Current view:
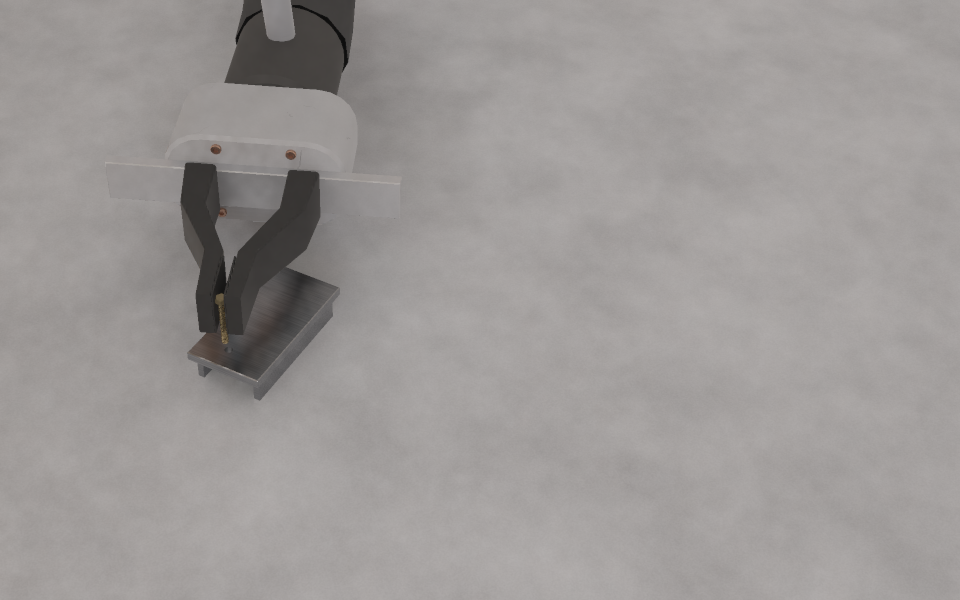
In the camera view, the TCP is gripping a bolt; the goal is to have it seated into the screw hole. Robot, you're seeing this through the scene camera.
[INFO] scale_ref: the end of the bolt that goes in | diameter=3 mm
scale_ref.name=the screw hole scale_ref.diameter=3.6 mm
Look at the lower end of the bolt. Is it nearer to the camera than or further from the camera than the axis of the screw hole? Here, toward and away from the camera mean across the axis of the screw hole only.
Nearer
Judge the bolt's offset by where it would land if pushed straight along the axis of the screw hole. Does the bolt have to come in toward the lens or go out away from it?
out
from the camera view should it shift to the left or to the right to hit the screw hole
to the right
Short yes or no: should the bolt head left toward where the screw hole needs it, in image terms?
No
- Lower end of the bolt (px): (225, 341)
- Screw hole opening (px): (228, 349)
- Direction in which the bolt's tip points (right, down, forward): [-0.06, 0.74, 0.67]
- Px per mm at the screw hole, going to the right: 2.4
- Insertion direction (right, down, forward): [-0.06, 0.74, 0.67]
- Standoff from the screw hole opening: 8.2 mm
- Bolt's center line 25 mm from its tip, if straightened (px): (221, 298)
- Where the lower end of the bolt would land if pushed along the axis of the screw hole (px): (226, 355)
